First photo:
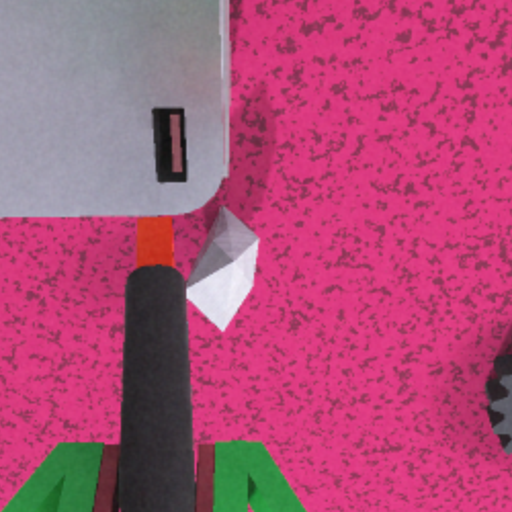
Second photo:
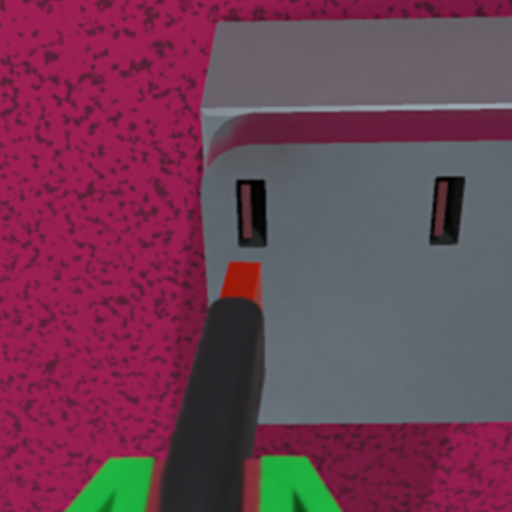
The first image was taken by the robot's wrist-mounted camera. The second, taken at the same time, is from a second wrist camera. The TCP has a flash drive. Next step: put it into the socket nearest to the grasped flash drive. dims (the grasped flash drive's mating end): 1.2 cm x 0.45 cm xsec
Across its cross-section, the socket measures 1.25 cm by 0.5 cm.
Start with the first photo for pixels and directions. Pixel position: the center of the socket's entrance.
(170, 145)
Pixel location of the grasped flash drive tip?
(157, 255)
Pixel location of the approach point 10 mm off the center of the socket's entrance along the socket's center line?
(166, 174)
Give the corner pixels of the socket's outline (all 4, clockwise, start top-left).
(151, 107), (184, 107), (187, 182), (156, 182)
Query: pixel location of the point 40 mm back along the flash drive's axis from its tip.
(159, 475)
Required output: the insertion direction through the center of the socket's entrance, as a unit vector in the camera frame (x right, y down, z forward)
[0.01, -0.62, 0.79]
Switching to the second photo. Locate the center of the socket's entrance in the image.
(251, 214)
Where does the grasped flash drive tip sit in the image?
(246, 300)
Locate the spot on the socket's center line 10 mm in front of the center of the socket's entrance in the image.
(250, 242)
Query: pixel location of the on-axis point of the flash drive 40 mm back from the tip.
(208, 478)
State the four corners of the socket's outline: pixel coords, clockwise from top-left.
(235, 179), (265, 178), (267, 247), (238, 247)
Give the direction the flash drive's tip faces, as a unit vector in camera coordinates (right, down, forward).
[0.08, -0.56, 0.82]
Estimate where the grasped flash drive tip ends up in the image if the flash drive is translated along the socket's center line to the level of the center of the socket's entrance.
(252, 203)
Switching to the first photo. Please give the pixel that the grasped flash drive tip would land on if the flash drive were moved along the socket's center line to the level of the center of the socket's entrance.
(170, 157)
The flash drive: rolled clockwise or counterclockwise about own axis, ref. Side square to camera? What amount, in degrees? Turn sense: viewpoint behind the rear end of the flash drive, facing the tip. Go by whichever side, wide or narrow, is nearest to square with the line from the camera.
counterclockwise, 3°
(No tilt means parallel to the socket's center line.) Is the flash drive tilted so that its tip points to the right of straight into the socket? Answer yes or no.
no
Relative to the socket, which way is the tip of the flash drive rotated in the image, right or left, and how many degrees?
Left, 4 degrees
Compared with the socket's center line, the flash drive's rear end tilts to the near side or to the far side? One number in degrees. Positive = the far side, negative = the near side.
3
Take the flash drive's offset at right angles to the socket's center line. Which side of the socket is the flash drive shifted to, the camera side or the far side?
The far side, 1.9 mm.
